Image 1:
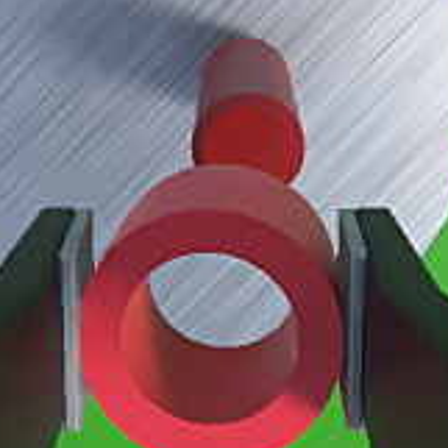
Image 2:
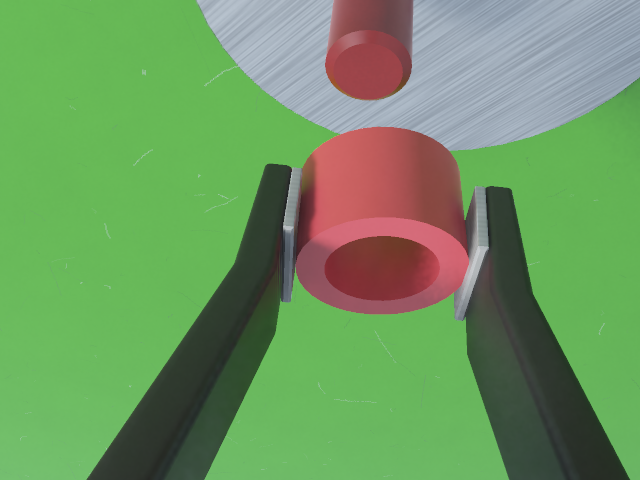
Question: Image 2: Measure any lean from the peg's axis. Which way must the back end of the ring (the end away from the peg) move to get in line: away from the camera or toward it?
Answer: Toward it
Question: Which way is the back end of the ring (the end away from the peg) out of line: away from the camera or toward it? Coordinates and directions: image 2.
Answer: Away from the camera
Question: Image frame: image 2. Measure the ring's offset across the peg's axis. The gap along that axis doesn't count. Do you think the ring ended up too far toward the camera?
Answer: Yes
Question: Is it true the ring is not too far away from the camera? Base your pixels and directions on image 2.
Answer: Yes
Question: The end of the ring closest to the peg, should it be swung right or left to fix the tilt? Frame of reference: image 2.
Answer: It should be swung right.
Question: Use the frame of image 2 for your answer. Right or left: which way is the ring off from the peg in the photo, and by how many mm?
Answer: Right, 4.0 mm
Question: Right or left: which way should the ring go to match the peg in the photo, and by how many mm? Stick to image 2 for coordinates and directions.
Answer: Left, 4.0 mm
